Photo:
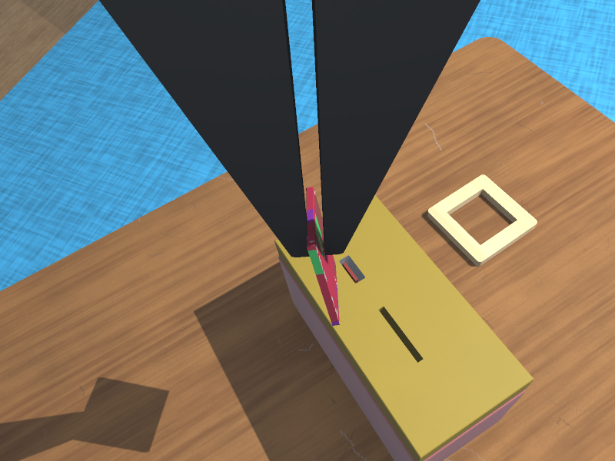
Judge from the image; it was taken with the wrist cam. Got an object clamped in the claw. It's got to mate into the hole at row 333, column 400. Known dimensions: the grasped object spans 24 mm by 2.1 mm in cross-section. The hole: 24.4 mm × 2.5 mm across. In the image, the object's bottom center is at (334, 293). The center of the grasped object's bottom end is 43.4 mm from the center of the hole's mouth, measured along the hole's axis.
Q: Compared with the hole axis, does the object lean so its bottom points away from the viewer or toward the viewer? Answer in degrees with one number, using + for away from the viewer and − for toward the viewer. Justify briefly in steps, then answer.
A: Bottom at (334, 293)
30 mm back along its center line: (311, 220)
If it were straight, that would be at (326, 243)
The difference has a component of 26.9 px away from the viewer
At about 3.3 px/mm, that's 26.9 / 3.3 = 8.2 mm
Its tail end leans asin(8.2 / 30) = 16° that way, so its bottom points toward the viewer
=> -16
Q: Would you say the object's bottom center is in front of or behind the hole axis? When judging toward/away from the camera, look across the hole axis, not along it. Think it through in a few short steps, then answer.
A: Bottom at (334, 293), hole at (400, 333)
Gap along the axis ≈ 43.4 mm
Pushed straight in, it lands at (342, 343)
Its miss has a component of 9.9 px toward the viewer
Scale that way ≈ 2.59 px/mm
Offset = 9.9 / 2.59 = 3.8 mm
=> In front
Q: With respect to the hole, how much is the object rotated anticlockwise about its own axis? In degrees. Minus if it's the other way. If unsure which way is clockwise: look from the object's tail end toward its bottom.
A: -27
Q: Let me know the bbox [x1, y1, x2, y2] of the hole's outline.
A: [378, 306, 423, 362]
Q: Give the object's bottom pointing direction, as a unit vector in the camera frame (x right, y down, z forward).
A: [0.23, 0.73, 0.64]
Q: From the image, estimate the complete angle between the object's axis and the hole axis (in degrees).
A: 18
